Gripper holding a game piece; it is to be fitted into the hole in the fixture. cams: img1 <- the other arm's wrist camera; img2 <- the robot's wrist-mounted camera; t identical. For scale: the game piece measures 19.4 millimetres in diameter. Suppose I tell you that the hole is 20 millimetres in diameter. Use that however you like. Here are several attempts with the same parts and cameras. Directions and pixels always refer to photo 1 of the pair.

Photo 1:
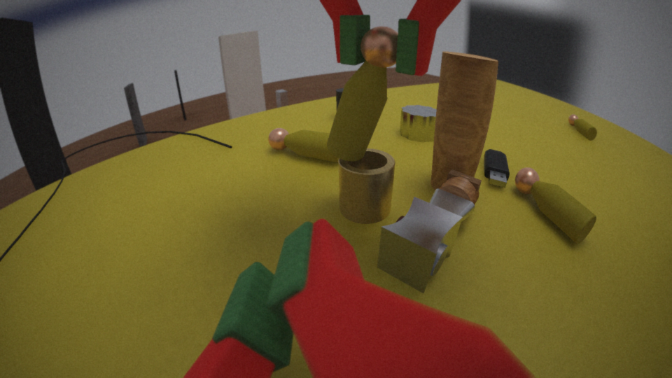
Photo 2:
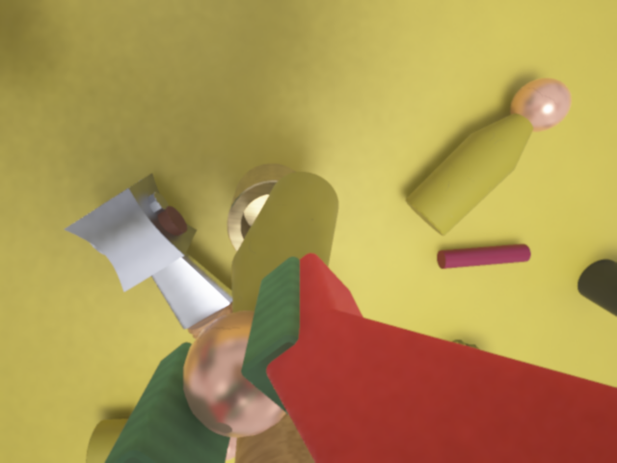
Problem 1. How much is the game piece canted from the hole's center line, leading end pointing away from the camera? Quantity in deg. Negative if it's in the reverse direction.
11
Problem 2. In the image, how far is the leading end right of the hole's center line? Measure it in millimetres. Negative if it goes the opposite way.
-11
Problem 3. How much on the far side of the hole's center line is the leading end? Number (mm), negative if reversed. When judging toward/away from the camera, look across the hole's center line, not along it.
5

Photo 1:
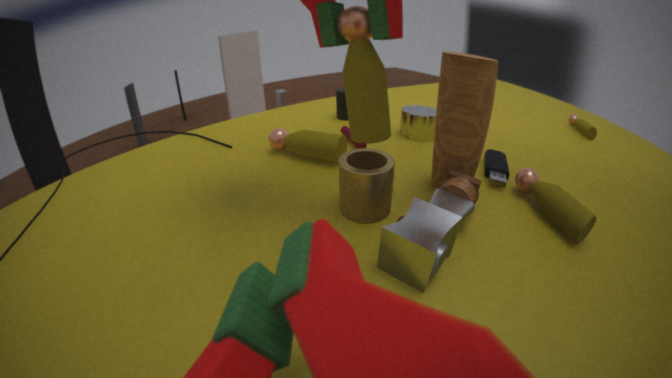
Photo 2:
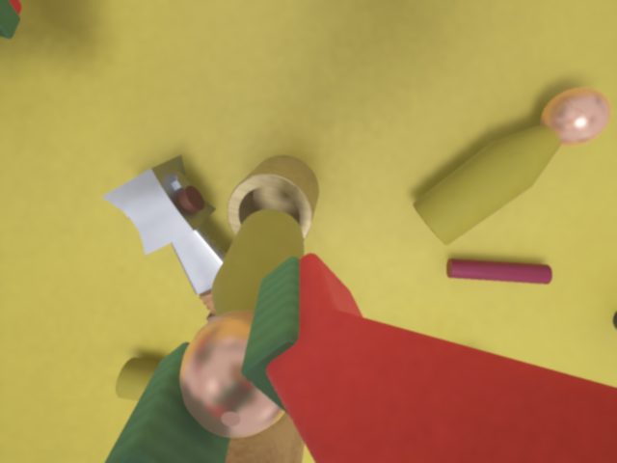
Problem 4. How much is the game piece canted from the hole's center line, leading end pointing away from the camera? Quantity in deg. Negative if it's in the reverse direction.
-5
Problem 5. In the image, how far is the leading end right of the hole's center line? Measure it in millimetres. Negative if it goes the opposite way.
2
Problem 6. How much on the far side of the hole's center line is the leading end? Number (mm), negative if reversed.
4

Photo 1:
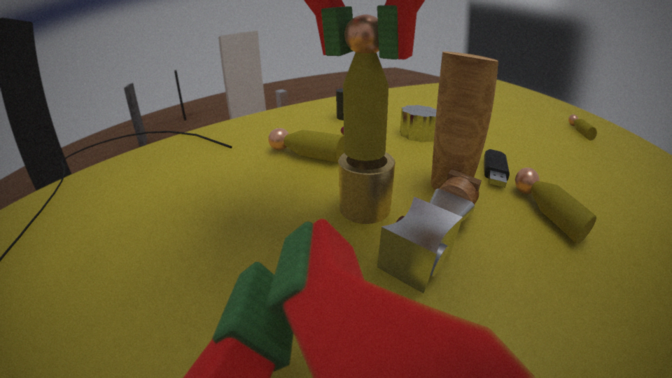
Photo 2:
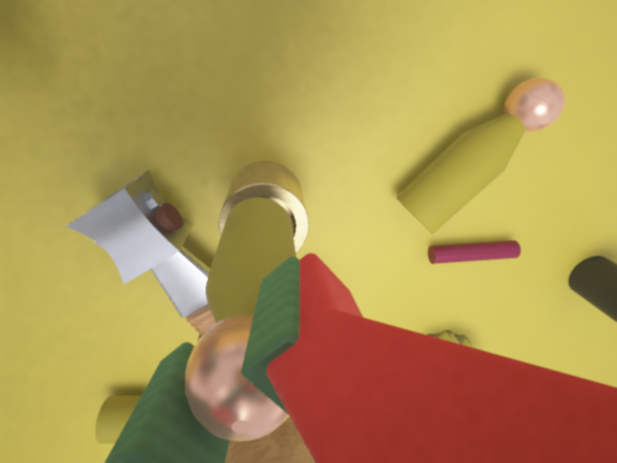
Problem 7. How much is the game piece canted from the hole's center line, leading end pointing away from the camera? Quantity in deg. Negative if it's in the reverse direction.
0
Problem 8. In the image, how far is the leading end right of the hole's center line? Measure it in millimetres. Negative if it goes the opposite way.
-1
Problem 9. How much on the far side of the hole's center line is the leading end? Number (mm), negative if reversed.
-2

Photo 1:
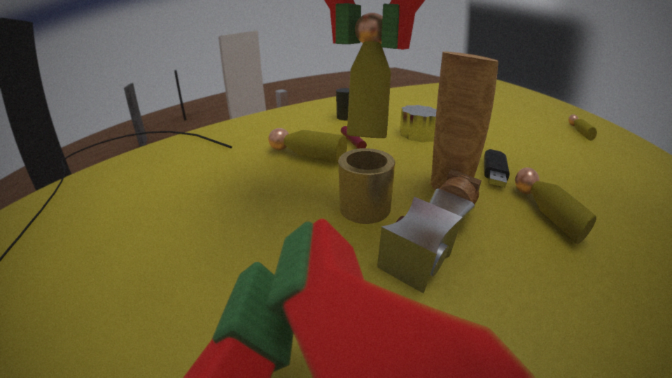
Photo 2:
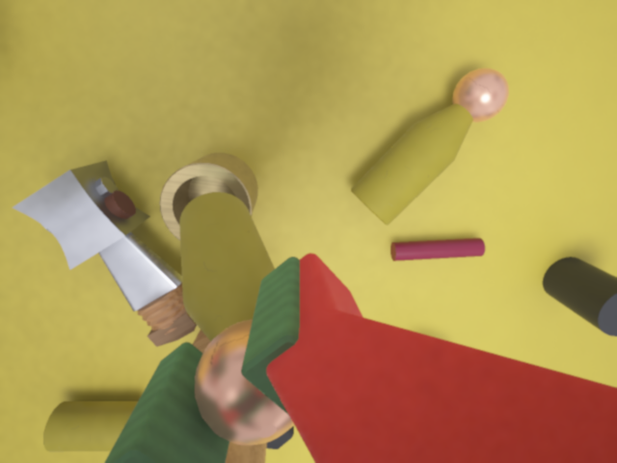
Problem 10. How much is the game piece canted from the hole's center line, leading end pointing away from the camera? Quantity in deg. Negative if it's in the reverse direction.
-18
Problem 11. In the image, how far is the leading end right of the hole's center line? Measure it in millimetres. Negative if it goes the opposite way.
0
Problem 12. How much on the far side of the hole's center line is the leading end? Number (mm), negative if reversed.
5

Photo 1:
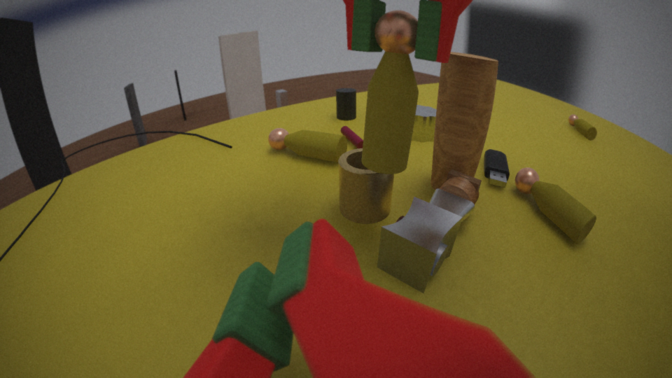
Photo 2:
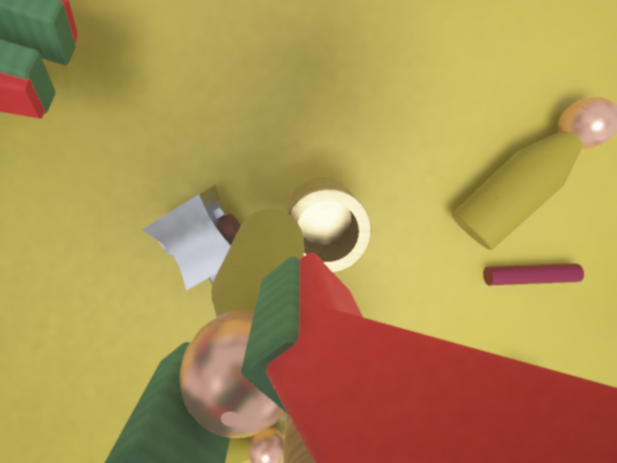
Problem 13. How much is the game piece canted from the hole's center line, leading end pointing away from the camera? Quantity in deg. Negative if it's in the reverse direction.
-2
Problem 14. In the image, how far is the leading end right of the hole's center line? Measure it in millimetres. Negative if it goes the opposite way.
8
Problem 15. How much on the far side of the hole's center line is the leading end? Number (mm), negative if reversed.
-15
